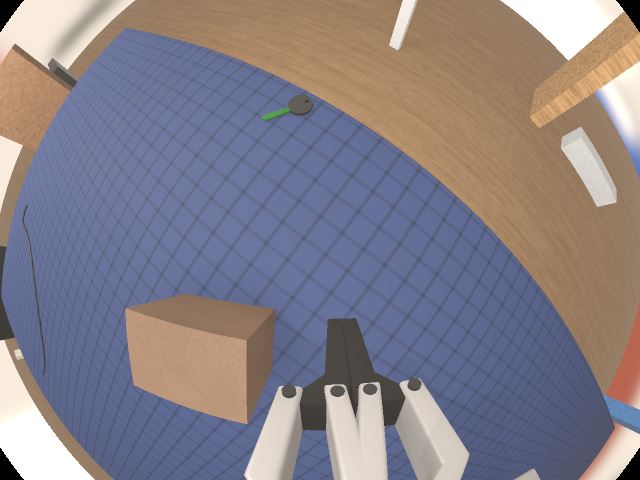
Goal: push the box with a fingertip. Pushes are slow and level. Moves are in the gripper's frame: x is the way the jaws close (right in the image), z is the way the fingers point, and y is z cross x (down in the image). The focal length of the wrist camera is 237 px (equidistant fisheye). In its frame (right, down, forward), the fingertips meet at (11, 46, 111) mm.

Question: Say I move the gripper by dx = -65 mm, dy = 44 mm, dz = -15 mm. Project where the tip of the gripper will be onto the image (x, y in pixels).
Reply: (225, 399)

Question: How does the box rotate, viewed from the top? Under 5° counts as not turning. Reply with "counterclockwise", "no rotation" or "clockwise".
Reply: clockwise

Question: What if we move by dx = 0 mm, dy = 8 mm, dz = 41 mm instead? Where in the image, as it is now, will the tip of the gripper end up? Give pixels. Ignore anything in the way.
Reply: (336, 305)

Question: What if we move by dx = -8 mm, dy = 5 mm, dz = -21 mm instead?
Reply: (325, 370)
